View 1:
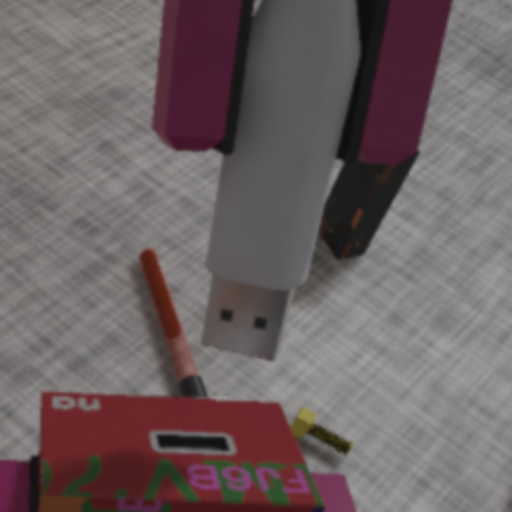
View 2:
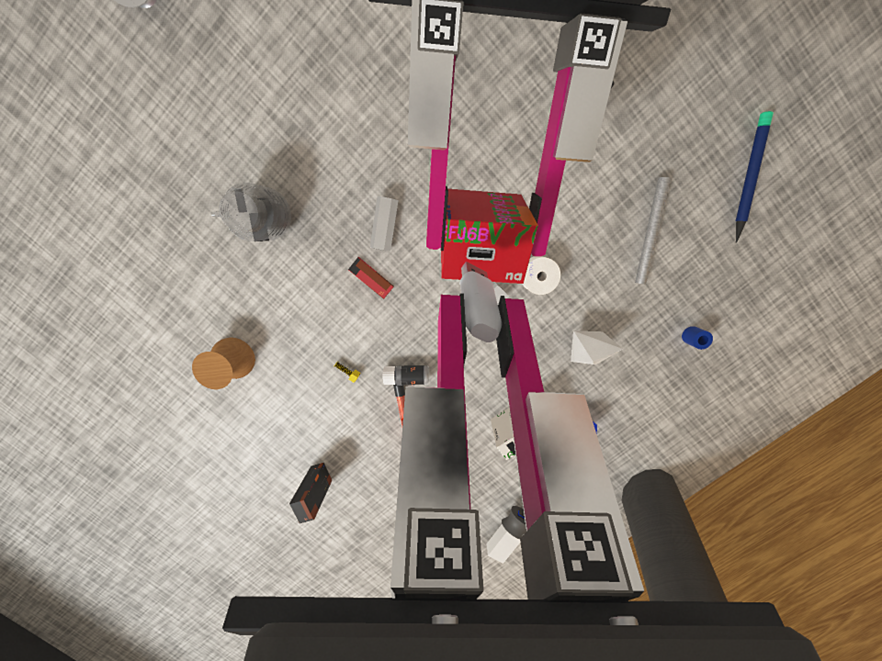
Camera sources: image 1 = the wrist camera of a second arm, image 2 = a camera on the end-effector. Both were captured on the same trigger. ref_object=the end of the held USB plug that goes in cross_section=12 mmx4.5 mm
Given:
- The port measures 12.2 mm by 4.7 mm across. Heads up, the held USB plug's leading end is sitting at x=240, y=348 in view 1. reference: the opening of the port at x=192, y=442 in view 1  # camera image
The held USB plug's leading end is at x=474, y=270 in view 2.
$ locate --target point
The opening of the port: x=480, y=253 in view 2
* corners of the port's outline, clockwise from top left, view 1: x=155, y=434, x=225, y=437, x=230, y=451, x=158, y=448
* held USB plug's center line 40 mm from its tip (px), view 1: x=297, y=62
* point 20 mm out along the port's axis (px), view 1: x=212, y=333
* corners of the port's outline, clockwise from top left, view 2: x=469, y=248, x=493, y=250, x=491, y=258, x=468, y=257
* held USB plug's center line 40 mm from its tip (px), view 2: x=482, y=320
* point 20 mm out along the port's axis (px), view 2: x=484, y=273
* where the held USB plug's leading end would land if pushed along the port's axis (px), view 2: x=471, y=253
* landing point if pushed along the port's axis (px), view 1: x=221, y=443

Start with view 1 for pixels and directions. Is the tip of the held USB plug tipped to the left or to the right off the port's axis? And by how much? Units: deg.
right, 0.1°

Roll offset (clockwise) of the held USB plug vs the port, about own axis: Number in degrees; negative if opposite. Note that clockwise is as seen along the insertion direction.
25.5

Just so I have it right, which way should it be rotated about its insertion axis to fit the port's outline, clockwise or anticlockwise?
Anticlockwise

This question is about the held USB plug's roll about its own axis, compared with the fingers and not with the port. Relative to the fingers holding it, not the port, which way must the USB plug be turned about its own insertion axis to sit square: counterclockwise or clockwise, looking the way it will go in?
Counterclockwise

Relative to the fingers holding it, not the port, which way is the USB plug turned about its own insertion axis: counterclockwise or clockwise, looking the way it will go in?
Clockwise

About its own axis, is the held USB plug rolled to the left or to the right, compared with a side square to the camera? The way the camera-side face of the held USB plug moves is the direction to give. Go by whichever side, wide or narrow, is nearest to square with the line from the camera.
left

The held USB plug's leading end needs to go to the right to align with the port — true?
no

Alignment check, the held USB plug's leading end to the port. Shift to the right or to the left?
left

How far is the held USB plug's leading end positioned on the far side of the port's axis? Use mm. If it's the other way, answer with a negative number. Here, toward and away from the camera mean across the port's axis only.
1.2

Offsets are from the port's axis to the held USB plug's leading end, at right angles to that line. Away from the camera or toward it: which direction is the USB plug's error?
Away from the camera.

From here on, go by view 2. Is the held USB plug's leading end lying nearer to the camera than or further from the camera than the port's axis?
nearer
